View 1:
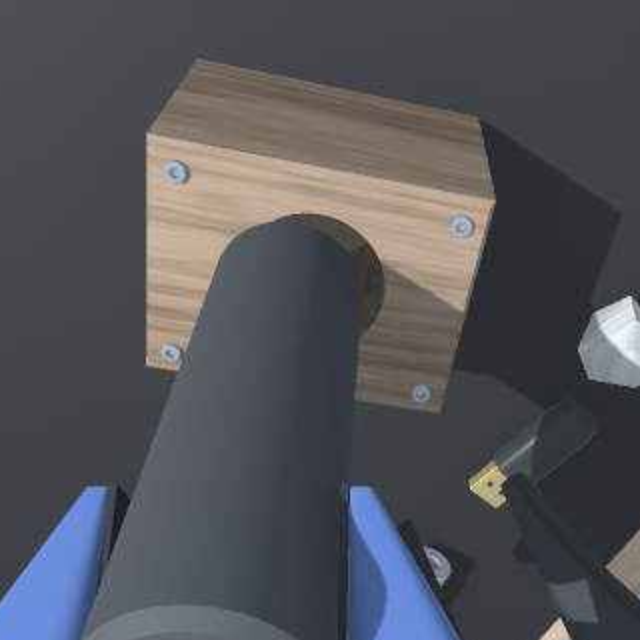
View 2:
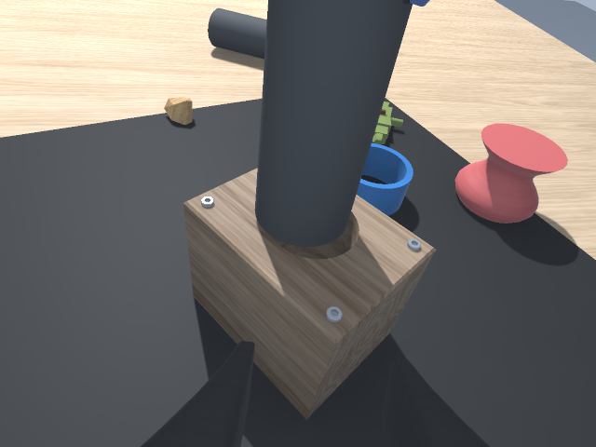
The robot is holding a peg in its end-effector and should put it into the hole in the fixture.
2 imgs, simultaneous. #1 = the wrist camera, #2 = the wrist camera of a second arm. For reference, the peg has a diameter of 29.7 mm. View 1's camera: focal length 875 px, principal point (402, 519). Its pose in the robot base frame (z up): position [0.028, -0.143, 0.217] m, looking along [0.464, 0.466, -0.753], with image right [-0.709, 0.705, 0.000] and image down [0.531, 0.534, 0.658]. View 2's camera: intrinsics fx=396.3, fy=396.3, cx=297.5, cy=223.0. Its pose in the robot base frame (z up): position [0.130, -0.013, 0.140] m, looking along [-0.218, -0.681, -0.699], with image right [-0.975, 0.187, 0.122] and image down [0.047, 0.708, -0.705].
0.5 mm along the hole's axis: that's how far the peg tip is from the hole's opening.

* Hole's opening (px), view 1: (311, 285)
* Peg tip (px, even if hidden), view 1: (289, 288)
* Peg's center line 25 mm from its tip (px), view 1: (276, 352)
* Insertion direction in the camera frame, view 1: [0.00, -0.66, 0.75]
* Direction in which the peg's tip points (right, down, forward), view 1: [0.00, -0.66, 0.75]
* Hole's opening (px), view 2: (313, 222)
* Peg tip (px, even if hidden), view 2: (301, 216)
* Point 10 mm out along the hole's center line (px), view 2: (318, 199)
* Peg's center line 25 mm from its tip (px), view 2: (312, 151)
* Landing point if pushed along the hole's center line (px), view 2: (300, 217)
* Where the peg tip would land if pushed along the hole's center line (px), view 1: (289, 287)

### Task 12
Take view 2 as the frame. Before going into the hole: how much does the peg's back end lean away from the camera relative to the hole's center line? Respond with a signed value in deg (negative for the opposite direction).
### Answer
0

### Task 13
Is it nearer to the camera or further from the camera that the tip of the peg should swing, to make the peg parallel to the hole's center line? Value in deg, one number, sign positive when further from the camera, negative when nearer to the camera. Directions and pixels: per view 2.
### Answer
0

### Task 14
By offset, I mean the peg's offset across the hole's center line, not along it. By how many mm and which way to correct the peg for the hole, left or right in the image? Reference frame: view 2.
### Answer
4 mm right

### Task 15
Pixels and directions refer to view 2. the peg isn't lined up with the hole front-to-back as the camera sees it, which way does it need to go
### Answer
forward, toward the camera

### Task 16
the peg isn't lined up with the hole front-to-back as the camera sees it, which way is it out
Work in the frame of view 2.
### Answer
back, away from the camera

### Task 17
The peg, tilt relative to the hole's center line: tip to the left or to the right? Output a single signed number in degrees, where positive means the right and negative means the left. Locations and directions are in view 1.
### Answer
0

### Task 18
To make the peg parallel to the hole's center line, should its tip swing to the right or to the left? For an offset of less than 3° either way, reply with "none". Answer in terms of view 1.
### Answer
none
